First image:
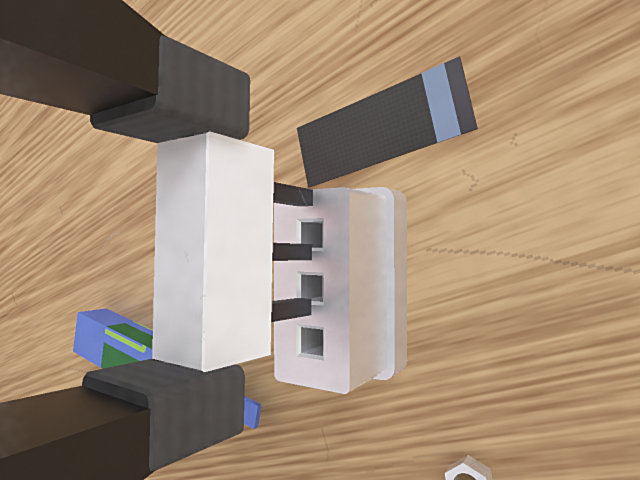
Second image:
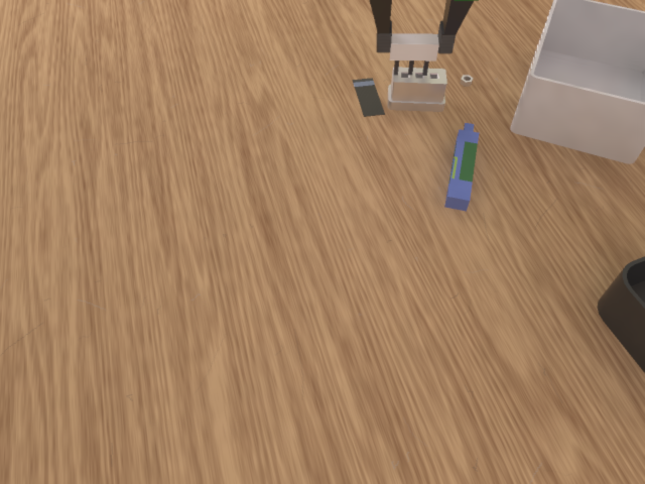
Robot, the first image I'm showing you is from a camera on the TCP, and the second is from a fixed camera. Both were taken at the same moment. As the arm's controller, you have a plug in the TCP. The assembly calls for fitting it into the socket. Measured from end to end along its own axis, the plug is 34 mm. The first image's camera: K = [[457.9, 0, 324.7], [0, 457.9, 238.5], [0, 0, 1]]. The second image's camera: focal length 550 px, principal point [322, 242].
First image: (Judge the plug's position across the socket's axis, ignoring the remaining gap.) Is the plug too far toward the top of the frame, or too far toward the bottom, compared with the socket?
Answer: Too far toward the top

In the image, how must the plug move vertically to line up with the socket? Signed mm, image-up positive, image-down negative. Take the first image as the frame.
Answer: -8.1 mm

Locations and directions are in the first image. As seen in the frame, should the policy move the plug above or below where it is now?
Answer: Below

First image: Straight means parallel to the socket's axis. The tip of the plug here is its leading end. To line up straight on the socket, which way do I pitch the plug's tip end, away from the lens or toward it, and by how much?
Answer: Away from the lens, 3°

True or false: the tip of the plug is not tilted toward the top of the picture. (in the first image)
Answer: True

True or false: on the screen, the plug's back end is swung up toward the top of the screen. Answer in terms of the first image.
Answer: True
